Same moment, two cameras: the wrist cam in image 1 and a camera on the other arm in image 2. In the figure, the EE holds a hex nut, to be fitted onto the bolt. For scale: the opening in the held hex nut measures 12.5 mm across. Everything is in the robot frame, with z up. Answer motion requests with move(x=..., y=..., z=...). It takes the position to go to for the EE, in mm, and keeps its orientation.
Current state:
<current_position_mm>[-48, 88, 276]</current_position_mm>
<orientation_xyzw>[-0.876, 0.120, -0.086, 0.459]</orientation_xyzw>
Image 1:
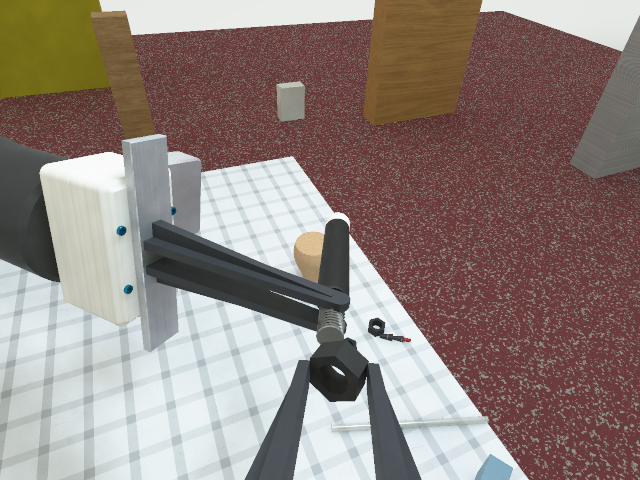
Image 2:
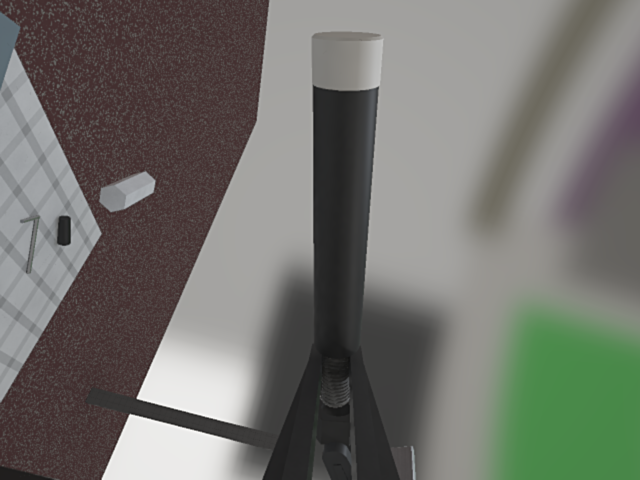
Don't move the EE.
move(x=-48, y=88, z=276)
